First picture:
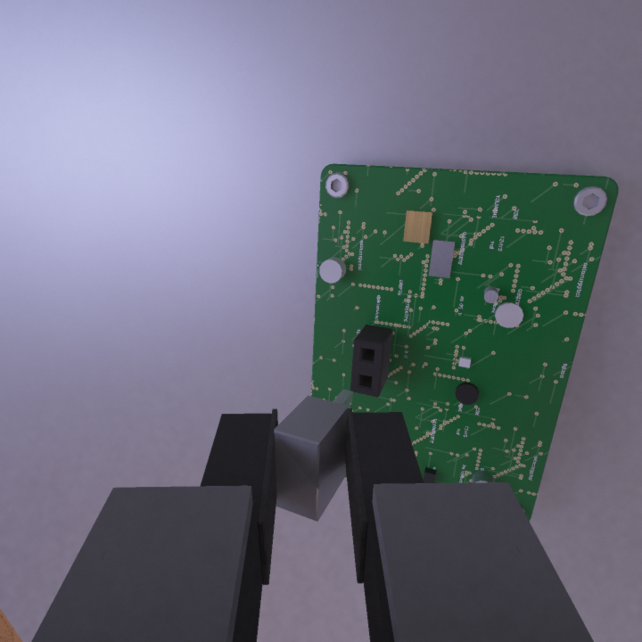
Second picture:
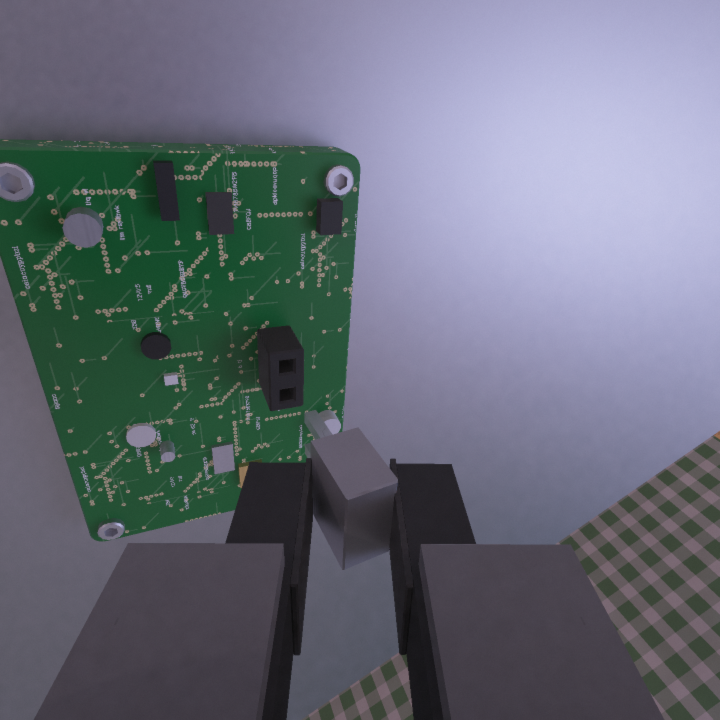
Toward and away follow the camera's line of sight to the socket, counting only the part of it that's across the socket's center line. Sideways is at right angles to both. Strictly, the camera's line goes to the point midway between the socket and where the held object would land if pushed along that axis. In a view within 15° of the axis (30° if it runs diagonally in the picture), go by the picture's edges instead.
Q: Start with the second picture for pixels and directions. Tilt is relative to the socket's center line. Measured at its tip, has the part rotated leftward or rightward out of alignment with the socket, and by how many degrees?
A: Leftward, 4.6°
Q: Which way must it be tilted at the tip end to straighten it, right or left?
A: right
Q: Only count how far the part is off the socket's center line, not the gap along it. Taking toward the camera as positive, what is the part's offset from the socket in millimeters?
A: 1.5 mm
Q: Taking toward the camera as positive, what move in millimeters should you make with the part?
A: -1.5 mm
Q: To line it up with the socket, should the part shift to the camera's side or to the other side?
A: the other side
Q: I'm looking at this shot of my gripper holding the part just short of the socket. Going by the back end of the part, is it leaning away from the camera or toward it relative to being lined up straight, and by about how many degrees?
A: Away from the camera, 1.5°
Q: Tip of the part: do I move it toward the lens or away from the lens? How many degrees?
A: Away from the lens, 1.5°
